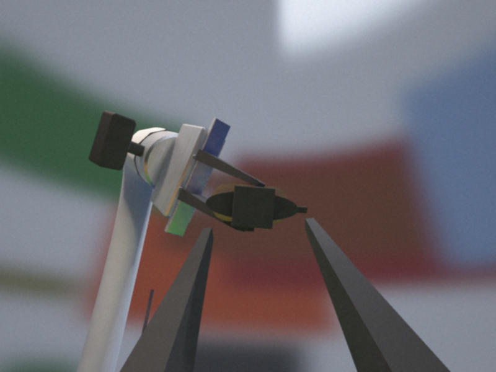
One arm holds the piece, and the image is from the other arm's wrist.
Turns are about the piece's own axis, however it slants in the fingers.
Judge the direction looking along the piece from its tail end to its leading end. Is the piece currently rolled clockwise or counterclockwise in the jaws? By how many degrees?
clockwise, 19 degrees
